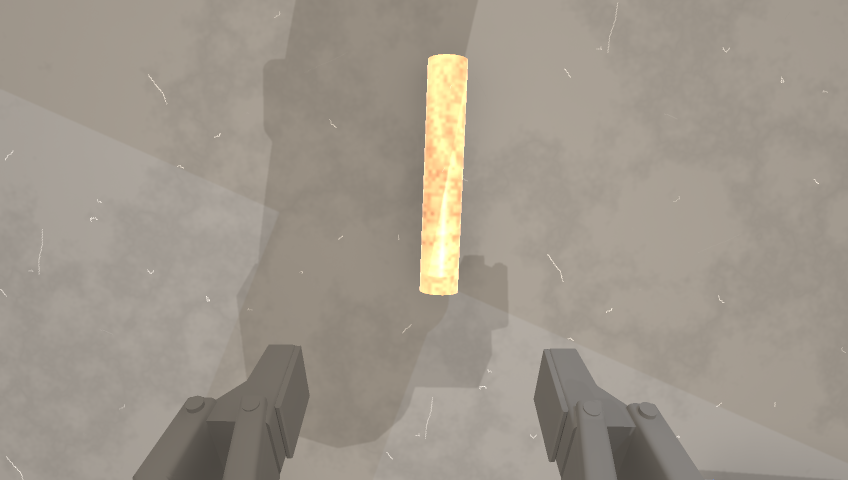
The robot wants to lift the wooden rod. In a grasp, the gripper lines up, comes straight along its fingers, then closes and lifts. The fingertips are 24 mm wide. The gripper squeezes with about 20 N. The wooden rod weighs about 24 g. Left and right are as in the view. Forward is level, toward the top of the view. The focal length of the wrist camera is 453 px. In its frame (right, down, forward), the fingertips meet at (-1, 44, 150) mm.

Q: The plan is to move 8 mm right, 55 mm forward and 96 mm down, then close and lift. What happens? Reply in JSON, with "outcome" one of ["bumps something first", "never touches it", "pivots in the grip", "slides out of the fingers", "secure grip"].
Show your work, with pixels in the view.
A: Open fingertips: (365, 199) and (511, 201)
Their height above the table: 10 mm
Way in: clear.
The fingers overlap it by 17 mm from their tips.
Width at the pads: 20 mm
Once gripped, the pads press on it head-on.
Weight: about 24 g
Center of mass: (443, 178)
The pads can hold that.
Answer: {"outcome": "secure grip"}

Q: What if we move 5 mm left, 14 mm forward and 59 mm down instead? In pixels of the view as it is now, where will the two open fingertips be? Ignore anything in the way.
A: (327, 291) and (495, 294)

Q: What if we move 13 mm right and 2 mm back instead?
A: (344, 378) and (576, 381)

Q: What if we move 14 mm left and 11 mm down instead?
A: (274, 359) and (490, 362)

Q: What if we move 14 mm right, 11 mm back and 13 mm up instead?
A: (343, 420) and (594, 424)
